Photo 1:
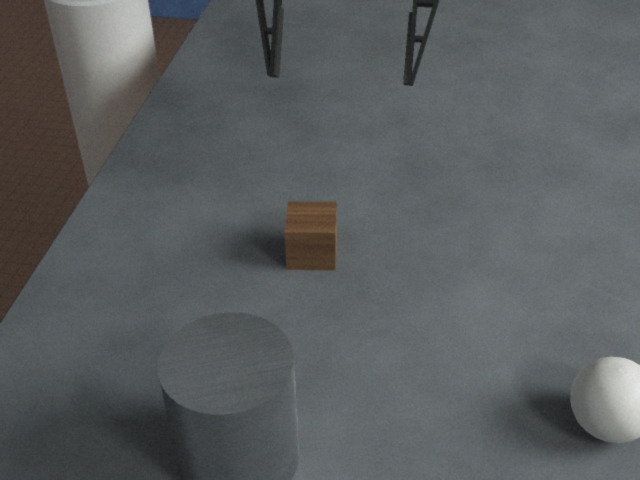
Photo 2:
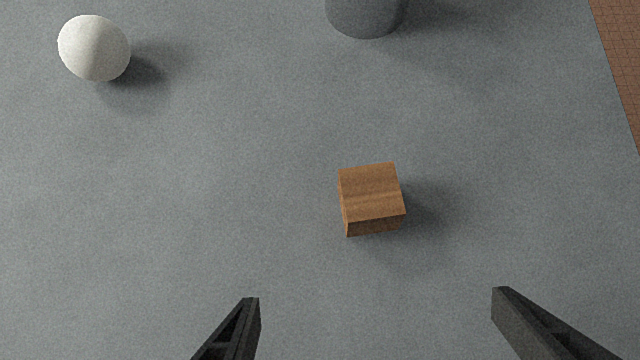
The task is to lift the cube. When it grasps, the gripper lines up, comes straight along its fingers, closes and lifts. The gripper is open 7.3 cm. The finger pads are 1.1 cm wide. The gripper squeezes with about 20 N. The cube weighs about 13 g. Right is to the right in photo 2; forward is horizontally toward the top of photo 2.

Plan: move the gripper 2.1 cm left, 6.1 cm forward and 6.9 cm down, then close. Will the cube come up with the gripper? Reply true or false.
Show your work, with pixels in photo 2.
Open fingertips: (246, 202) and (385, 196)
Their height above the table: 1.3 cm
Way in: a finger hits the cube at (393, 215).
Answer: false

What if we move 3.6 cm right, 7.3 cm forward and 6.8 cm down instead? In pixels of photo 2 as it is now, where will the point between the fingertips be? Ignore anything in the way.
(425, 177)
